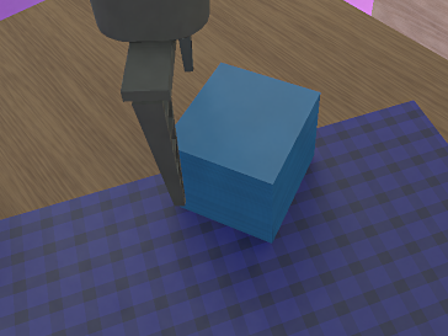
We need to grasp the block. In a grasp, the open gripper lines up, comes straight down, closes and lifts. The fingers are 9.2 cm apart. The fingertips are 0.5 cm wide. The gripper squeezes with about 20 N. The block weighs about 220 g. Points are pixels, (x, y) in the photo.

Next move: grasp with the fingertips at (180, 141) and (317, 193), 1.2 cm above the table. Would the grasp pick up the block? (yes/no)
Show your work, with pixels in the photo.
Way in: clear.
The fingers overlap it by 4.5 cm from their tips.
Width at the pads: 6.2 cm
Once gripped, the pads press on it head-on.
Weight: about 220 g
Center of mass: (245, 150), 0.1 cm horizontally from the middle of where it's gripped
The pads can hold that.
Answer: yes
